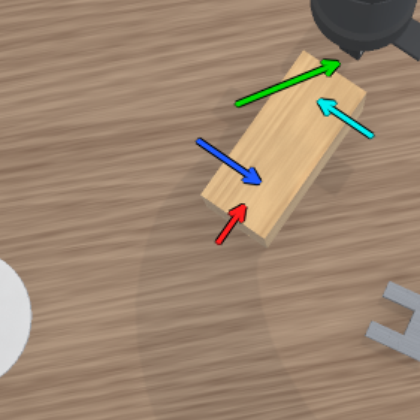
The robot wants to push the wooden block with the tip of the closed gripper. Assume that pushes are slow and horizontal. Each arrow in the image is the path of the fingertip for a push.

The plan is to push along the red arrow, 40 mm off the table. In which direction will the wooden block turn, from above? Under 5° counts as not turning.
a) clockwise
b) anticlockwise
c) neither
c

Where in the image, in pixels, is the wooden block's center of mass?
[284, 151]

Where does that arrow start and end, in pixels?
From [218, 242] to [243, 207]
